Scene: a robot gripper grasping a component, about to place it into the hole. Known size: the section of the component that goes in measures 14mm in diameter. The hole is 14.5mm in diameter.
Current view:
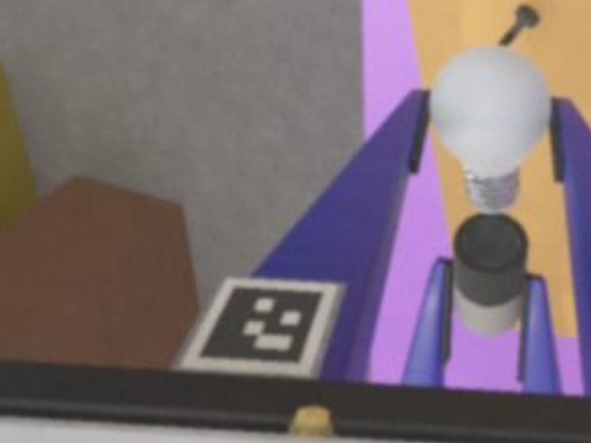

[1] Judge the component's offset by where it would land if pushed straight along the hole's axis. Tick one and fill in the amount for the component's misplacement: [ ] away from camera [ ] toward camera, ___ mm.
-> Away from camera, 6.1 mm

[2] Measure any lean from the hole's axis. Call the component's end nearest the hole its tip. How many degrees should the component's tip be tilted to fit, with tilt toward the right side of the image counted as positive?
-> -2°

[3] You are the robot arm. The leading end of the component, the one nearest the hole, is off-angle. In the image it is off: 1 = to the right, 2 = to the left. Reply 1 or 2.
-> 1

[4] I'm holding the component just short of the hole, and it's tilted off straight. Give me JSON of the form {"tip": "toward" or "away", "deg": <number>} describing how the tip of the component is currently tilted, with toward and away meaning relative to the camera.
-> {"tip": "toward", "deg": 2}

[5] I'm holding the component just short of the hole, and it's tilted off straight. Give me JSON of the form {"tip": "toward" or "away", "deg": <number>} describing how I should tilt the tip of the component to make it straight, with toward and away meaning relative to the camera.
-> {"tip": "away", "deg": 2}

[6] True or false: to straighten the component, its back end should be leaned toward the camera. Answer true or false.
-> true
